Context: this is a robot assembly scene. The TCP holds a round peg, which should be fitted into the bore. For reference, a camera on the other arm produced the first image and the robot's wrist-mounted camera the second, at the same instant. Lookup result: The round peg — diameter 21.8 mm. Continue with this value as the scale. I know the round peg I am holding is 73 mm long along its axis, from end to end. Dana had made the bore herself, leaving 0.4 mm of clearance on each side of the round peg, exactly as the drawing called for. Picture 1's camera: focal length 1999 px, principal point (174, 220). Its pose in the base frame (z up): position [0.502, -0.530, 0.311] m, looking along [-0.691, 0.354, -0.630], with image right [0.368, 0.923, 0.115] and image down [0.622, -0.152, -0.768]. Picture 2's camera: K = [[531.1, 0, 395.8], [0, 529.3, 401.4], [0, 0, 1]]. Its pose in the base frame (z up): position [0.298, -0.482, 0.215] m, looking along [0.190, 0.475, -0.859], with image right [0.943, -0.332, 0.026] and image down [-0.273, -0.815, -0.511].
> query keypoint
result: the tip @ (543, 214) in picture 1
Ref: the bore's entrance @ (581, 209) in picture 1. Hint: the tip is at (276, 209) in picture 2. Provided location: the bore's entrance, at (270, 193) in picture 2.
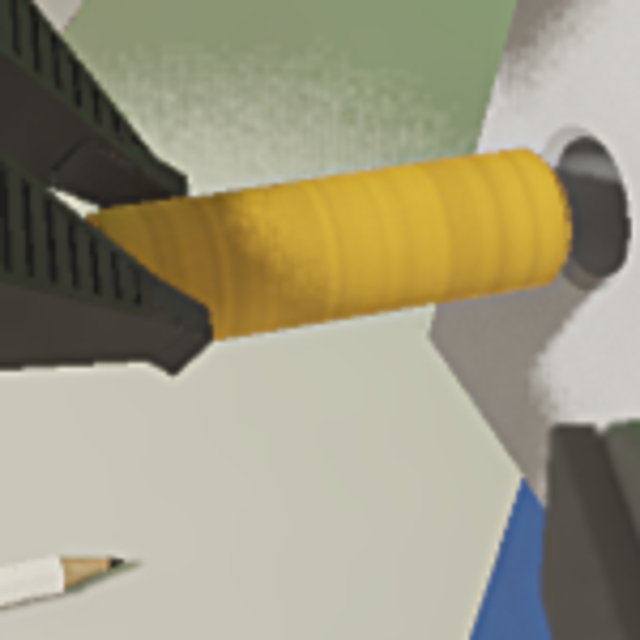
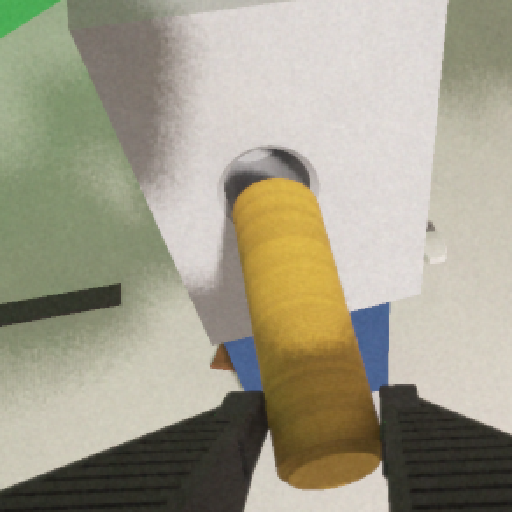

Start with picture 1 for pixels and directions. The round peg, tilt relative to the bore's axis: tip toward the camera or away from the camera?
toward

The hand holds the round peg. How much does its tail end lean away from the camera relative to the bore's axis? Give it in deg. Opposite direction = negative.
5

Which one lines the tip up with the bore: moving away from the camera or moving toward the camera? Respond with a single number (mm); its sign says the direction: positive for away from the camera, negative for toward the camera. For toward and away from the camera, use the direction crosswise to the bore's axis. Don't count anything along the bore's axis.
0.2

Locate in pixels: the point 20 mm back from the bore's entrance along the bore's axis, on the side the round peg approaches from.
(469, 229)

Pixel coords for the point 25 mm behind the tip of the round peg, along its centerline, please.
(394, 238)

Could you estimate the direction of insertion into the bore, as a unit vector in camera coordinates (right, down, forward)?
[0.92, -0.15, 0.35]

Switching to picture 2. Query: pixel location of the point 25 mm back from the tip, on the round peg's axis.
(292, 283)

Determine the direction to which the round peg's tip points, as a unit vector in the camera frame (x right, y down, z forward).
[-0.26, -0.86, 0.44]

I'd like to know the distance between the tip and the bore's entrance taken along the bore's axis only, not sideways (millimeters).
6.9 mm

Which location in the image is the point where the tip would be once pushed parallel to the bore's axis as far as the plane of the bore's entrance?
(270, 192)

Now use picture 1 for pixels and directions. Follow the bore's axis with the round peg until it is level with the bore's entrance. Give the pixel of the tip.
(581, 208)
